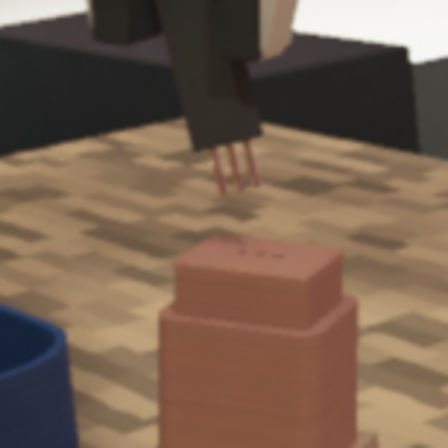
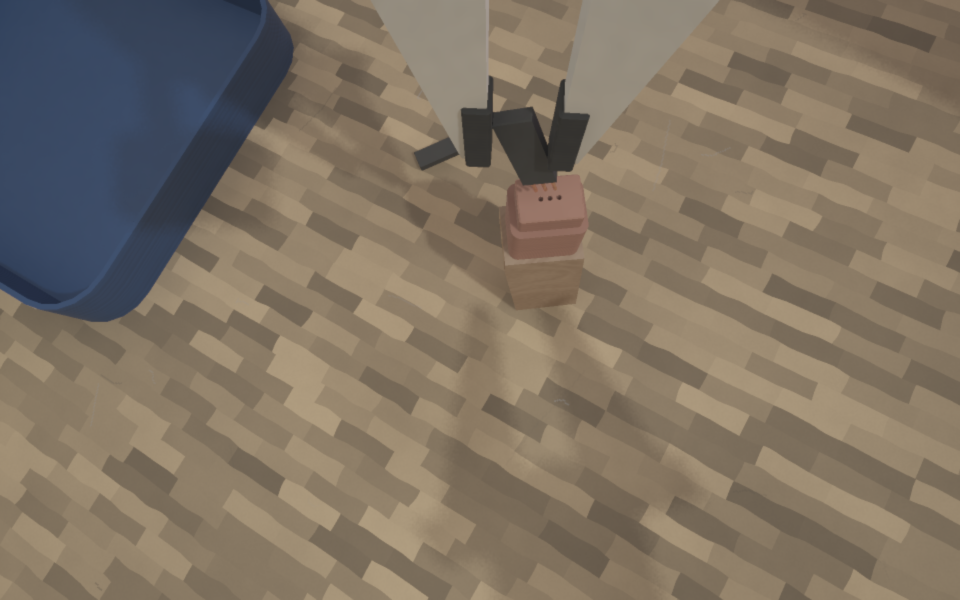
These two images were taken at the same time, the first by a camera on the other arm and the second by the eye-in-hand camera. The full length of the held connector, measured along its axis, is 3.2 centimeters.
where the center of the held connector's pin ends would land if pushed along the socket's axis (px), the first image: (240, 254)
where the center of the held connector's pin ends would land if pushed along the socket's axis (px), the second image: (542, 202)
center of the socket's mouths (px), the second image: (549, 198)
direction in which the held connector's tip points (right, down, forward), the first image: [0.24, 0.97, 0.00]
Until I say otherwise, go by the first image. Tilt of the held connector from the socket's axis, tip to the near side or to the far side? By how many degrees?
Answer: near side, 12 degrees
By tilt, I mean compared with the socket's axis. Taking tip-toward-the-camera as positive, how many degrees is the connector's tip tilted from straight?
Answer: 12 degrees
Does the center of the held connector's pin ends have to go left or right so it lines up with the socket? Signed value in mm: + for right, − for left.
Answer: +2.5
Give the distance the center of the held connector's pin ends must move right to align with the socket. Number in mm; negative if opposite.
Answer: +2.5
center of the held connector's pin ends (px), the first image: (240, 191)
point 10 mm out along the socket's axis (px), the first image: (260, 176)
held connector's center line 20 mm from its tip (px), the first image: (202, 36)
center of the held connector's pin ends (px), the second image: (545, 189)
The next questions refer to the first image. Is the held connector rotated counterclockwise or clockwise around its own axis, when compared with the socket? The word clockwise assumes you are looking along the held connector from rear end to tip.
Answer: clockwise
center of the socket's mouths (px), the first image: (259, 253)
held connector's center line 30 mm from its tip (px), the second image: (514, 122)
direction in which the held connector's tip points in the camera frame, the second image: [0.32, 0.29, 0.90]
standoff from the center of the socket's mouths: 8.2 mm
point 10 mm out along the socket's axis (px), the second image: (554, 181)
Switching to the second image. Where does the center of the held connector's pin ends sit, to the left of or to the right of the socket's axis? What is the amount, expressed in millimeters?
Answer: left, 1.6 mm
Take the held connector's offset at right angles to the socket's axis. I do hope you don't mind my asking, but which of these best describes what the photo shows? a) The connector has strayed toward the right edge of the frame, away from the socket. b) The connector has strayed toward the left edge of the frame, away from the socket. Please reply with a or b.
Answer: b
